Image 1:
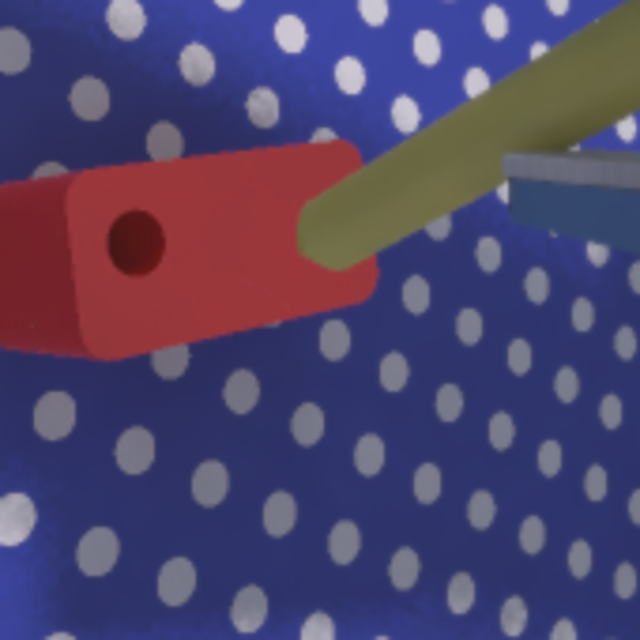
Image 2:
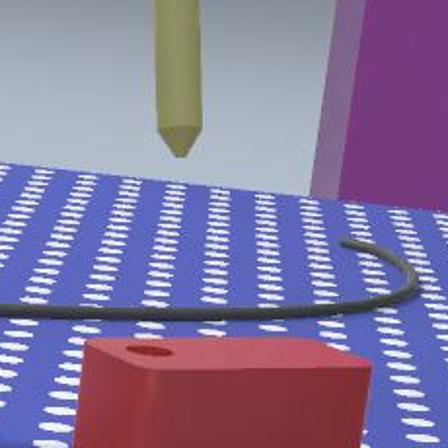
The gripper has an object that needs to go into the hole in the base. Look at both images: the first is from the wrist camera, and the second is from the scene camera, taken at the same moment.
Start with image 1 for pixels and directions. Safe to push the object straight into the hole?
Not yet. Swing the object's rear end 18 deg toward the bottom of the picture, pivoting on its tip. Move the object 1.8 mm toward the top of the picture and 0.6 mm to the near side. Then slide it straight in.
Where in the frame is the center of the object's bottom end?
(304, 248)
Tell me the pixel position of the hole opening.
(136, 243)
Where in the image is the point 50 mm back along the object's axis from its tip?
(590, 81)
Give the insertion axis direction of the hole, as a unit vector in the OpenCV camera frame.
[-0.59, 0.15, 0.80]
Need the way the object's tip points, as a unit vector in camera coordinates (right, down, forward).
[-0.53, 0.44, 0.72]
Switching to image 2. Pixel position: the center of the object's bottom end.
(180, 157)
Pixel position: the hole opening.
(150, 350)
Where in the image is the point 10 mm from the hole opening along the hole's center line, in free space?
(155, 304)
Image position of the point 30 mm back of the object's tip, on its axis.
(176, 12)
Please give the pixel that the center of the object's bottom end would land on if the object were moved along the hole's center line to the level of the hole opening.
(156, 352)
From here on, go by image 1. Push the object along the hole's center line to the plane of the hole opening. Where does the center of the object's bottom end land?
(140, 254)
